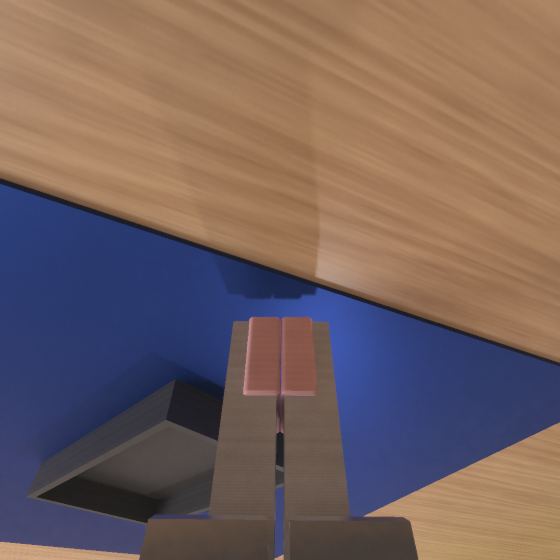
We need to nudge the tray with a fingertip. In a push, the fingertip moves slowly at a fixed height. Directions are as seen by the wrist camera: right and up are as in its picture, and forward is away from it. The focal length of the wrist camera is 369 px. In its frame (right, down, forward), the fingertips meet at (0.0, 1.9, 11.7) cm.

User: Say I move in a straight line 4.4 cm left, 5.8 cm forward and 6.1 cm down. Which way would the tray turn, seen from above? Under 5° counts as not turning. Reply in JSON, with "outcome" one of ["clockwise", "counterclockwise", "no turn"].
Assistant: {"outcome": "no turn"}

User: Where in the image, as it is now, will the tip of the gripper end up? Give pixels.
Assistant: (187, 449)
